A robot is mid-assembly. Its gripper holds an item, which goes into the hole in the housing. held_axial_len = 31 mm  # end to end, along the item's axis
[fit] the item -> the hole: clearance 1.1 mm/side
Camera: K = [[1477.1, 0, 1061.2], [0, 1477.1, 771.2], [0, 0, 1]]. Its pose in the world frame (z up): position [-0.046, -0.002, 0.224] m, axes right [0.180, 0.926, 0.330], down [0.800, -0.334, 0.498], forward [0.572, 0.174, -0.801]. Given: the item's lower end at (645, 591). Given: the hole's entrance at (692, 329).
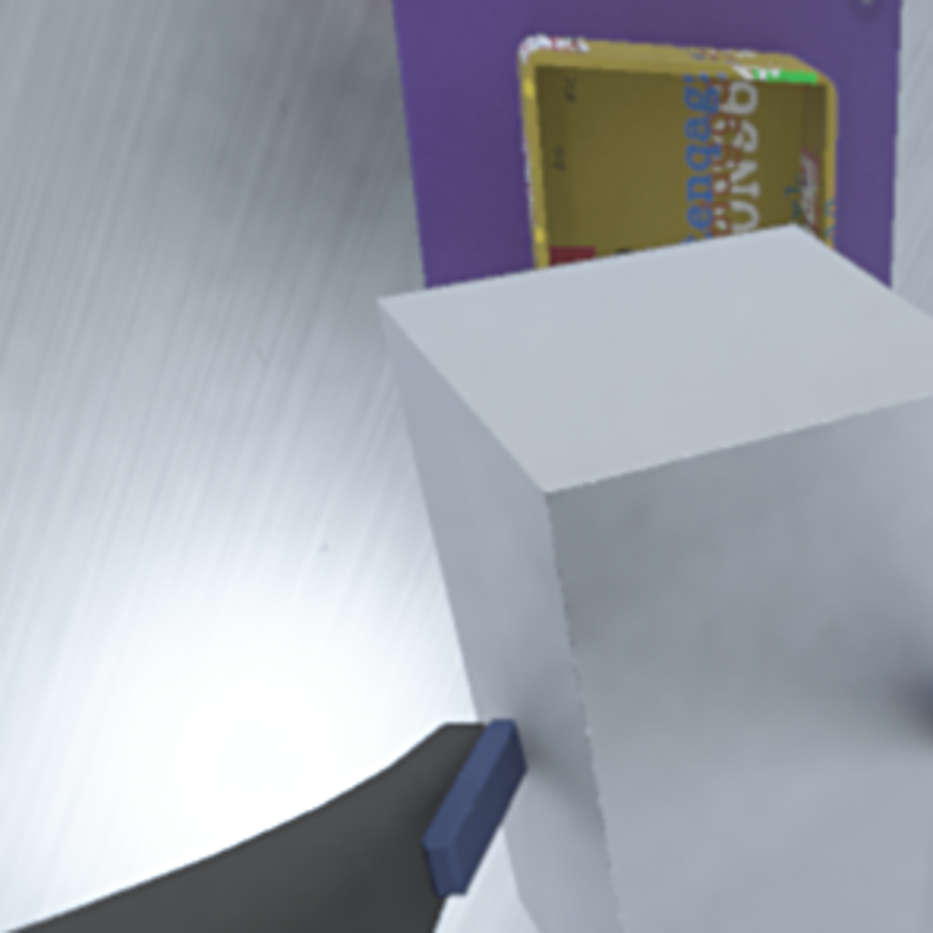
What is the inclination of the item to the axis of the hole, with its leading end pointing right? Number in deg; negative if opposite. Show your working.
Leading end at (645, 591)
30 mm back along its center line: (811, 779)
If it were straight, that would be at (689, 758)
The difference has a component of 104.9 px right
At about 13.78 px/mm, that's 104.9 / 13.78 = 7.6 mm
Its back end leans asin(7.6 / 30) = 15° that way, so its leading end points left
Answer: -15

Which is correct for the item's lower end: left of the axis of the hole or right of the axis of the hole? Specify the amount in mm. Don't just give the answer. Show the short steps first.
Leading end at (645, 591), hole at (692, 329)
Gap along the axis ≈ 77.4 mm
Pushed straight in, it lands at (583, 352)
Its miss has a component of 110.7 px left
Scale that way ≈ 7.74 px/mm
Offset = 110.7 / 7.74 = 14.3 mm
Answer: 14.3 mm left

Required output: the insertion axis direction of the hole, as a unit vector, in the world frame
[0.00, 0.00, -1.00]

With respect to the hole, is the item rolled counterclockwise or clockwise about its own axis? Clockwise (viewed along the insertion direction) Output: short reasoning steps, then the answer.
Across its leading end, its midline runs from (458, 646) to (810, 542)
Matched to the hole, that would run from (455, 628) to (810, 558)
So it's rolled about 6° counterclockwise
Answer: Counterclockwise

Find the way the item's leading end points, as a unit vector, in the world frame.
[-0.21, -0.26, -0.94]

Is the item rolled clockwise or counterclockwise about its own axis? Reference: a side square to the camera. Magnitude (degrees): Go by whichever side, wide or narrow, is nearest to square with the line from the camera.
28° clockwise

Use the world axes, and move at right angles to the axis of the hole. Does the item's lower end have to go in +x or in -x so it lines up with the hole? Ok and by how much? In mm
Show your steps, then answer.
Move right ≈ 14.3 mm, along [-0.02, 1.00, 0.00]
Move away from the camera ≈ 1.3 mm, along [1.00, 0.02, 0.00]
x: 14.3 × -0.02 + 1.3 × 1.0 = 1.0 mm
Answer: 1.0 mm +x

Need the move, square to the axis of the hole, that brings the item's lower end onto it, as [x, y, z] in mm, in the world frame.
[1.0, 14.3, 0.0]

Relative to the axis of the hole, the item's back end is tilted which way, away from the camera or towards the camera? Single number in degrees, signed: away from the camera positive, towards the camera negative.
13

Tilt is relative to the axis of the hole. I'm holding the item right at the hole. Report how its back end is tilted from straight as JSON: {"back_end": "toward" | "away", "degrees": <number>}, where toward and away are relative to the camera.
{"back_end": "away", "degrees": 13}
